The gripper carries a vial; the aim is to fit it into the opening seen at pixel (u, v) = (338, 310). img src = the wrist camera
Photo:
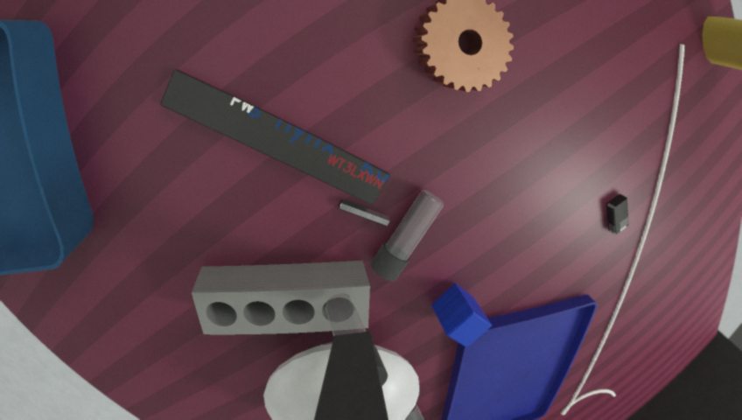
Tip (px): [339, 304]
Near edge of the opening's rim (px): [336, 297]
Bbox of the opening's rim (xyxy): [321, 297, 354, 322]
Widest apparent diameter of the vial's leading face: 26 px
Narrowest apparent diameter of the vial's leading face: 20 px
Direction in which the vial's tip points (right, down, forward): [-0.28, -0.38, 0.88]
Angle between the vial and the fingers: 13°
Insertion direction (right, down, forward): [-0.17, -0.40, 0.90]
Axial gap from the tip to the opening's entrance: 9.9 mm
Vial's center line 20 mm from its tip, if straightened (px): [343, 329]
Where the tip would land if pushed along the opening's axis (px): [337, 292]

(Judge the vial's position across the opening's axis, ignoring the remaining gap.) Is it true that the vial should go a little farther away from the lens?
Yes

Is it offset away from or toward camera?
Toward

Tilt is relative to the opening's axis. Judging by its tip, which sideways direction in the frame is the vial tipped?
Left
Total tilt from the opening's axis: 6°
